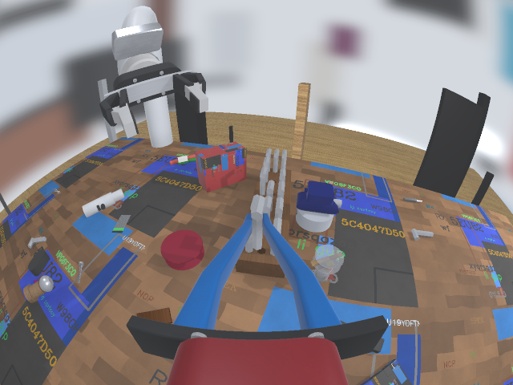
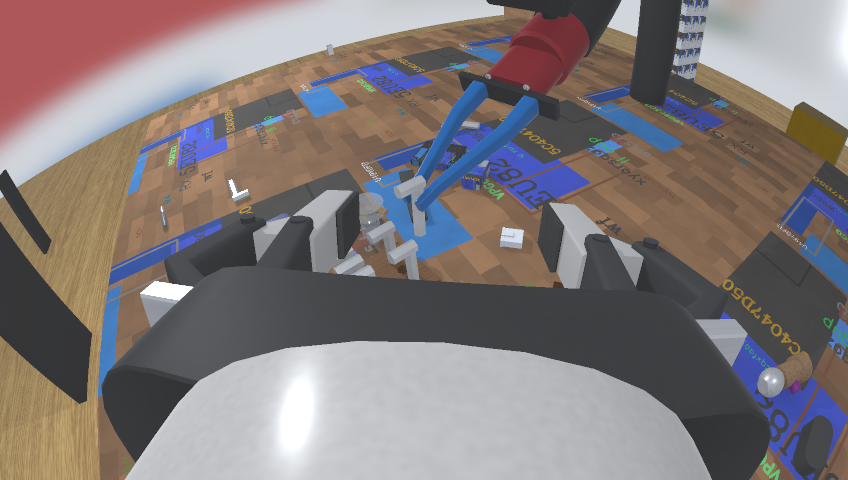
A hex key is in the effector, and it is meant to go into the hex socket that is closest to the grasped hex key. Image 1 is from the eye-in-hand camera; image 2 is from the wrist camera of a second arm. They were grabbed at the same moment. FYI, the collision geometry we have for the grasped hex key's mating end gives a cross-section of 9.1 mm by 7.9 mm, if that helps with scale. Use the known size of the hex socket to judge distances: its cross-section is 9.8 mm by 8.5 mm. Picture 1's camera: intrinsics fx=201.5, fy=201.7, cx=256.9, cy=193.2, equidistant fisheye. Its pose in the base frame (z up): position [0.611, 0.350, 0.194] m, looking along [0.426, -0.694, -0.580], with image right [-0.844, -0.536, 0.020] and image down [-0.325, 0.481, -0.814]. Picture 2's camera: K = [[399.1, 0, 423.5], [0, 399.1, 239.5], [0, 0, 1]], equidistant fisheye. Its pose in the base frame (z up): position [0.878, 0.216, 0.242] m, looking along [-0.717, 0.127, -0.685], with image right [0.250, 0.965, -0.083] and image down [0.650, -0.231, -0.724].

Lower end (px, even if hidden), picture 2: [420, 233]
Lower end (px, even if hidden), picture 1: [257, 246]
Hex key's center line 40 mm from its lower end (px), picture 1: [257, 214]
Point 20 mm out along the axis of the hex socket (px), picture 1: [262, 238]
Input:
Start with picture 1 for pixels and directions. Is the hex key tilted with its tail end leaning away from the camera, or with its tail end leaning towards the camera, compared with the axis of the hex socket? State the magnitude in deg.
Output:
Towards, 2°
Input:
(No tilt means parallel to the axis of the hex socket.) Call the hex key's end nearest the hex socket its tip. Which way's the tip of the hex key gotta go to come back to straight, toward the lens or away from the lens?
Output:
Toward
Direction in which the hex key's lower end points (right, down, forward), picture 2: [0.05, 0.73, 0.68]
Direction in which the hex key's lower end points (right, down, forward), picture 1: [0.00, 0.79, 0.61]
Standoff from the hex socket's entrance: 27.0 mm
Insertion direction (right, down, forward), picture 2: [0.08, 0.72, 0.69]
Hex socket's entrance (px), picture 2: [403, 269]
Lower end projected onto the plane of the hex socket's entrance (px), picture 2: [423, 259]
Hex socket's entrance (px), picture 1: [261, 250]
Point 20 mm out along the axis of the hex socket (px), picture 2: [399, 250]
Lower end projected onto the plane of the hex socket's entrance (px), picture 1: [256, 263]
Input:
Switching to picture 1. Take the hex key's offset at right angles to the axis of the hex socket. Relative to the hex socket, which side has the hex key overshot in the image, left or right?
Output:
Left
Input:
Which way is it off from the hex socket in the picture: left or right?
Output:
Left
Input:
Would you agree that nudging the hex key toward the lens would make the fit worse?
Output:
Yes
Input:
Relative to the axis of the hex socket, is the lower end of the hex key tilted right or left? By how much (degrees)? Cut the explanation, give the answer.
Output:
Right, 1°
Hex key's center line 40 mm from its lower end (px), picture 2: [416, 187]
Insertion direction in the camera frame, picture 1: [-0.02, 0.81, 0.58]
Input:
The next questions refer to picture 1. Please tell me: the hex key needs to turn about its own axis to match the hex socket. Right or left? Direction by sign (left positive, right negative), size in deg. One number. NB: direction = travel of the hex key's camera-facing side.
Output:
0
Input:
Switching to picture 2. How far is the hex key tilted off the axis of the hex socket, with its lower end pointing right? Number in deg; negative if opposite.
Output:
-2
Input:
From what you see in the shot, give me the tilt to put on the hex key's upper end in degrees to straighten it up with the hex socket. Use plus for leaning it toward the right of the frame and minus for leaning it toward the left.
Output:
-2°
